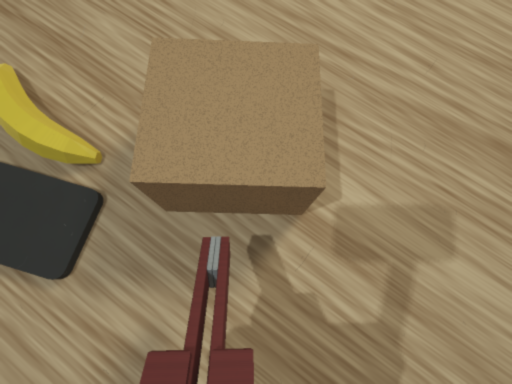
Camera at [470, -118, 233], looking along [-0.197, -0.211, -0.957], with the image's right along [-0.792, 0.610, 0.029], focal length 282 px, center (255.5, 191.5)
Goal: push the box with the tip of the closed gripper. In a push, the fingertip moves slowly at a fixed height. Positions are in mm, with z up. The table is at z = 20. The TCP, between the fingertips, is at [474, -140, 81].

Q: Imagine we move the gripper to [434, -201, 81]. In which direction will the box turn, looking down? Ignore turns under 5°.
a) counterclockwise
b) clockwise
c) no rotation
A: b
